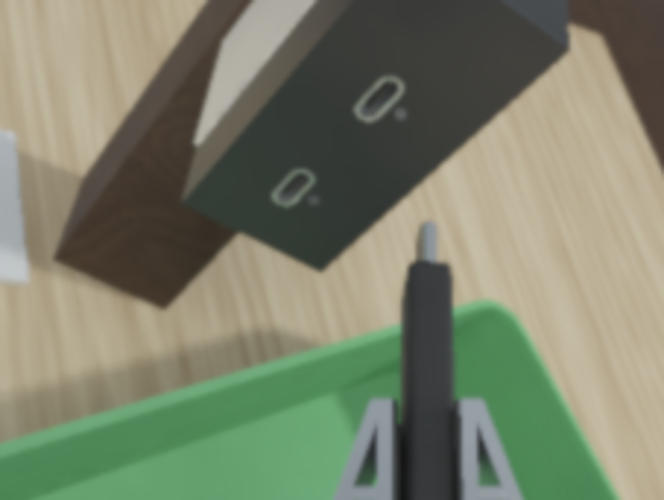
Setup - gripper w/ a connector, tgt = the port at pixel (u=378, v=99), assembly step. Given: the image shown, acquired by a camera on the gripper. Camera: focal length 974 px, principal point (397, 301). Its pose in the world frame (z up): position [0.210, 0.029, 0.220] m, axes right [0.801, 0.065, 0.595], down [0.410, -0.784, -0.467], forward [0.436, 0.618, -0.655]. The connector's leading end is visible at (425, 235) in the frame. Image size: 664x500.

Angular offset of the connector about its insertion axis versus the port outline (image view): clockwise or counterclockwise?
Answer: counterclockwise

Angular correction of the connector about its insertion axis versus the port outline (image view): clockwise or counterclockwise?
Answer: clockwise

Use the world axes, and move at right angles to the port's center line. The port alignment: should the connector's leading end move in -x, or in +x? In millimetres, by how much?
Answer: 8.6 mm -x

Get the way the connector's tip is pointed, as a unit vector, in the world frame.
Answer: [-0.17, 0.98, 0.13]

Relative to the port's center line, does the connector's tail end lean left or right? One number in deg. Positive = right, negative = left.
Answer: 4

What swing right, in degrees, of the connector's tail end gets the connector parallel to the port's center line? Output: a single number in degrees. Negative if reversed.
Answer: -4

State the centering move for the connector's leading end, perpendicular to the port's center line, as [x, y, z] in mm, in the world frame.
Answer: [-8.6, 0.0, -2.7]

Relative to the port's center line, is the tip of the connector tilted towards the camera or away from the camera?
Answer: towards

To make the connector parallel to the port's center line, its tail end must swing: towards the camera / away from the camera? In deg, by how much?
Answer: 12 degrees towards

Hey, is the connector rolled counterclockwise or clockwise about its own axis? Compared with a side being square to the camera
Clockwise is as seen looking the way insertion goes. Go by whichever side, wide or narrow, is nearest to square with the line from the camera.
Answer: clockwise

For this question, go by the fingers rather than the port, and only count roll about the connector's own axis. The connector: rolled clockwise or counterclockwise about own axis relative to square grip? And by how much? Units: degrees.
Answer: 6 degrees clockwise

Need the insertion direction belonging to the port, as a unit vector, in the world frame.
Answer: [0.00, 1.00, 0.00]

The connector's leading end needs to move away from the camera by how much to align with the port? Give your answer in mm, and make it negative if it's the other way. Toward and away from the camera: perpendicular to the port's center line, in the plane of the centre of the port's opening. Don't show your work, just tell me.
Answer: -2.4

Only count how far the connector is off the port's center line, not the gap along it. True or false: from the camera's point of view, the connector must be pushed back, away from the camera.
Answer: False

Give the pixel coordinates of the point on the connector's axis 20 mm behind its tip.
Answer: (426, 368)

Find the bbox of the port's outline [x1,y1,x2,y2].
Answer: [358, 80, 399, 117]

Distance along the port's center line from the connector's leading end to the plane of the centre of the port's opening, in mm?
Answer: 24.9 mm

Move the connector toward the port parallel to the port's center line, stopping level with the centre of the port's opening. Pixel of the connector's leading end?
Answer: (433, 116)
